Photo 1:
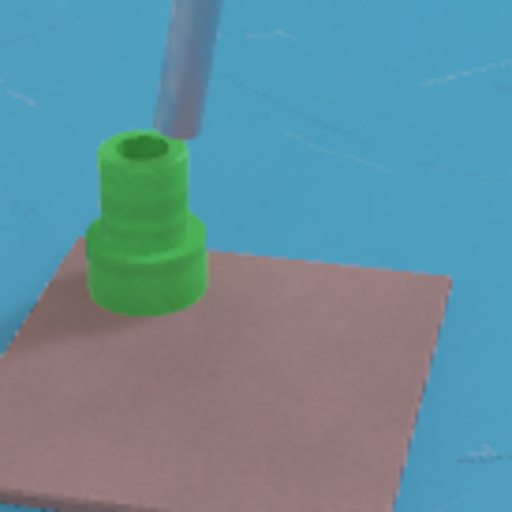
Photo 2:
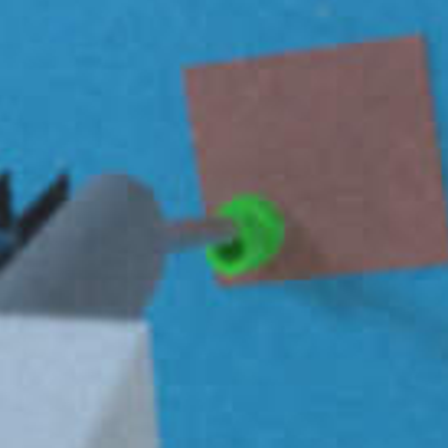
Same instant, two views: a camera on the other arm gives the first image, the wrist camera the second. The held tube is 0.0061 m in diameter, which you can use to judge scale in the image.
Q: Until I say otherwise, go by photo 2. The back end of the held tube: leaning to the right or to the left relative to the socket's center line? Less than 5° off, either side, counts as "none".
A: none

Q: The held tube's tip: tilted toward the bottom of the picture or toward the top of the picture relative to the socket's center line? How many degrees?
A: Down, 11°

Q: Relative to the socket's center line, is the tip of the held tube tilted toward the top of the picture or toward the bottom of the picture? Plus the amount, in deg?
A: Down, 11°

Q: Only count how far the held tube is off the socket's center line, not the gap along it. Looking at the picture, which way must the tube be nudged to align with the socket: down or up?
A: Down
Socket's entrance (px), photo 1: (142, 148)
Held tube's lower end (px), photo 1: (177, 127)
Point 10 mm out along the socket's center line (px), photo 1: (139, 74)
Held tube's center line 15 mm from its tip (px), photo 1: (194, 20)
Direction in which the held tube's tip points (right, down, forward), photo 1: [-0.15, 0.87, 0.46]
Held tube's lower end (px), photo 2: (224, 229)
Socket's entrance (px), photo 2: (228, 248)
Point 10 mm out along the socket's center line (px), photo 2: (215, 260)
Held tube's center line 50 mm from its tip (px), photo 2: (147, 239)
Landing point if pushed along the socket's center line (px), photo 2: (229, 225)
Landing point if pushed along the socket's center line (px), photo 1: (178, 154)
